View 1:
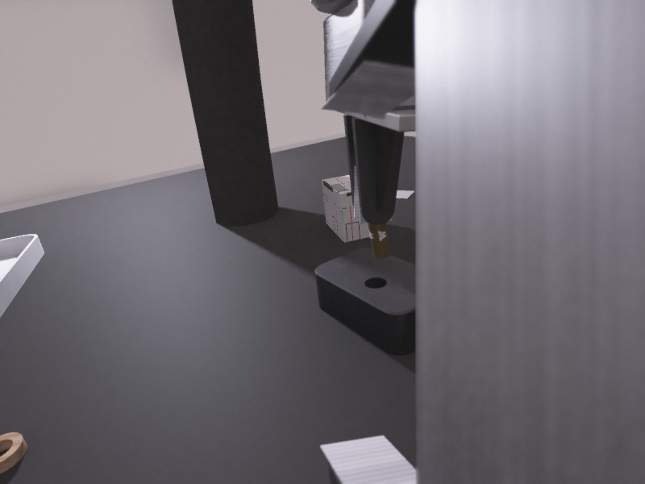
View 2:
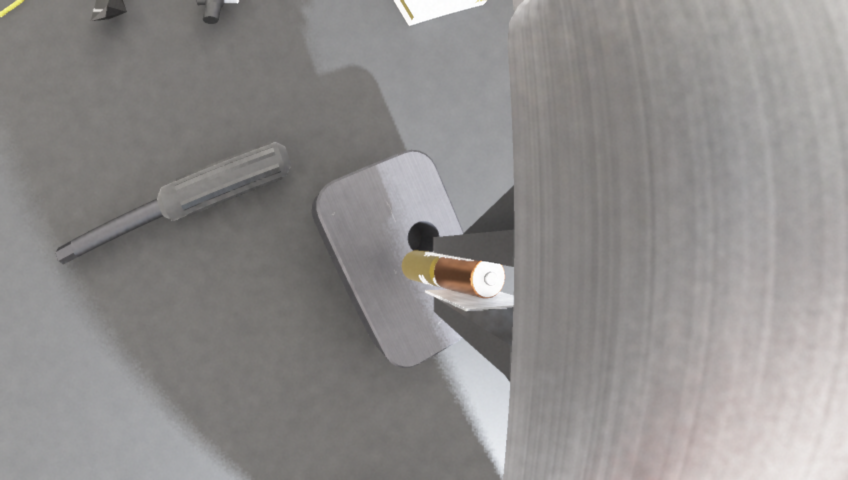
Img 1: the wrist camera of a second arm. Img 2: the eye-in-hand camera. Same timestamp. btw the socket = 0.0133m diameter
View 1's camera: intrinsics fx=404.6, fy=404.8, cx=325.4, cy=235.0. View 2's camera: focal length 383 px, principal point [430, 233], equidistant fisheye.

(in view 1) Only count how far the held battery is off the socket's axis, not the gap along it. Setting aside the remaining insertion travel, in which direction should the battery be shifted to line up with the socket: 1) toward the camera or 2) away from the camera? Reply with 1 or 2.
1

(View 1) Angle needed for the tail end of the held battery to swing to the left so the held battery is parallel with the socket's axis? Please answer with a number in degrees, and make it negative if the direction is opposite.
-5

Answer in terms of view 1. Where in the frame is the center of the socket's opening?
[375, 282]

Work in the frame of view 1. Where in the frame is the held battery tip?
[382, 255]

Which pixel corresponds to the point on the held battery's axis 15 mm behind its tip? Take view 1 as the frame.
[378, 232]

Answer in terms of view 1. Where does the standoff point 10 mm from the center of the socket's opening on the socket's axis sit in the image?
[374, 267]

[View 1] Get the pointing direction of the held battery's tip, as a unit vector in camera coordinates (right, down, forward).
[0.20, 0.90, 0.38]

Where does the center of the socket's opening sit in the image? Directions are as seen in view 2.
[423, 238]

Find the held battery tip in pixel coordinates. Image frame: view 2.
[415, 265]

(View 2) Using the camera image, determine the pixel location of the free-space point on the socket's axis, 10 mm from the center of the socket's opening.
[433, 238]

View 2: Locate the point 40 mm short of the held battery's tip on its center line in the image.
[480, 276]

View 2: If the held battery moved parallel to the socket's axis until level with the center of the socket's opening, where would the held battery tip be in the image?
[404, 263]

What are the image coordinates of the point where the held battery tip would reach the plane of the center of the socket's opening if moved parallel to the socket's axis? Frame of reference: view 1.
[383, 273]
